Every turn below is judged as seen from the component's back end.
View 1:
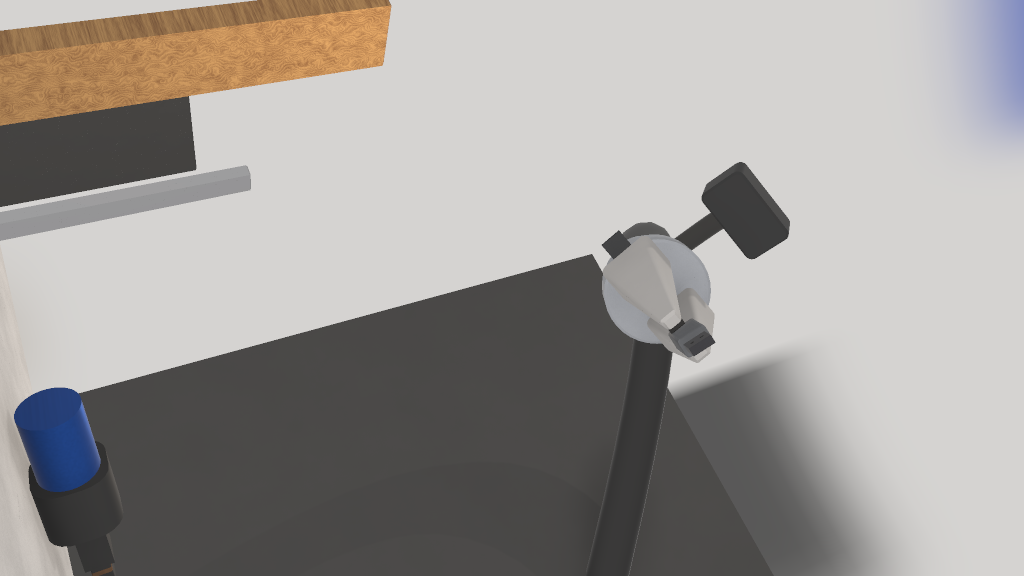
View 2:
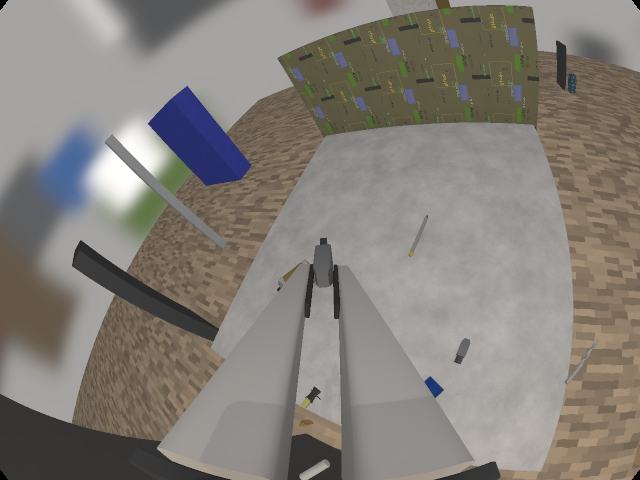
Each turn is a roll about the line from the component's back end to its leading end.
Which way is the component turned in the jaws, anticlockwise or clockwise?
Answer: Anticlockwise

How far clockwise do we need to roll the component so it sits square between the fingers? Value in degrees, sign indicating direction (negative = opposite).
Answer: 8.3
